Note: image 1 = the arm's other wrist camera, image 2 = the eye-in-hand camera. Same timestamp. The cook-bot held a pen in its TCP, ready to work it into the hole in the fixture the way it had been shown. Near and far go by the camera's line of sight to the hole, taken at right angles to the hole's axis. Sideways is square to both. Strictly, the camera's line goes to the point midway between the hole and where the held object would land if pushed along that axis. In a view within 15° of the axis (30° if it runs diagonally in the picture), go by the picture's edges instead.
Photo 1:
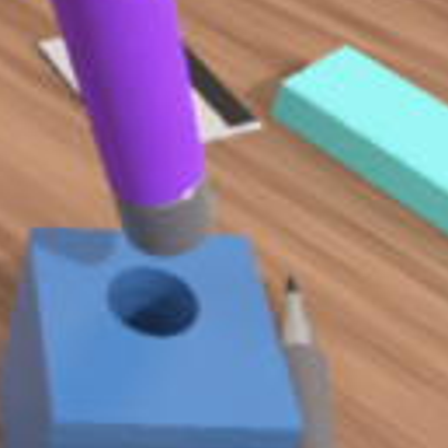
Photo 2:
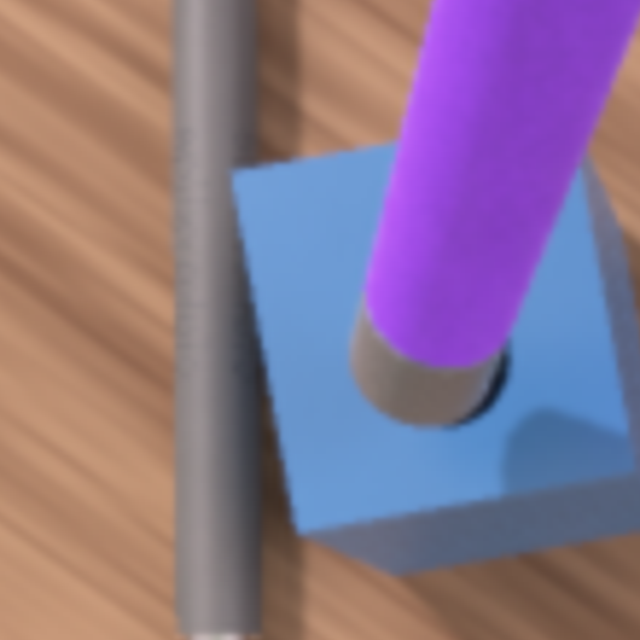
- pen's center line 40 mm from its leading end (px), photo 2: (522, 51)
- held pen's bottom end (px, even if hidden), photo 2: (418, 368)

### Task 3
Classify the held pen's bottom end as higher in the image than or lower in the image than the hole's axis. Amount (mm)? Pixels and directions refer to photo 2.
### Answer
lower, 3 mm

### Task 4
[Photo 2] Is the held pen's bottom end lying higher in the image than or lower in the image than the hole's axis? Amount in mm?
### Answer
lower, 3 mm
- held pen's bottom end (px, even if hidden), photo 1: (168, 222)
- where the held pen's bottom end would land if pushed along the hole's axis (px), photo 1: (149, 282)
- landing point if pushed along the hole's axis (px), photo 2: (447, 395)
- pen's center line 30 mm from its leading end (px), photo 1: (122, 42)

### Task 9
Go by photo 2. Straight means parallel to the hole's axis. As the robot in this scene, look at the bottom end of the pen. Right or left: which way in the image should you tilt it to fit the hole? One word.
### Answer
right

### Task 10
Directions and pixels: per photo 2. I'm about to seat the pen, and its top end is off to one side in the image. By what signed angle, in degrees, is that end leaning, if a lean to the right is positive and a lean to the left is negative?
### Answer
20°

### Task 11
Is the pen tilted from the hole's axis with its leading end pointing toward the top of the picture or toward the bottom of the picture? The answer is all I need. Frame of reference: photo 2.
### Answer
down

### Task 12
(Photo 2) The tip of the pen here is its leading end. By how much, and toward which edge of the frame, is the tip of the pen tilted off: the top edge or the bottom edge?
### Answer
13° toward the bottom edge
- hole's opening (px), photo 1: (152, 300)
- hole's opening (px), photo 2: (441, 359)
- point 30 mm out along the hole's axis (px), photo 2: (337, 254)
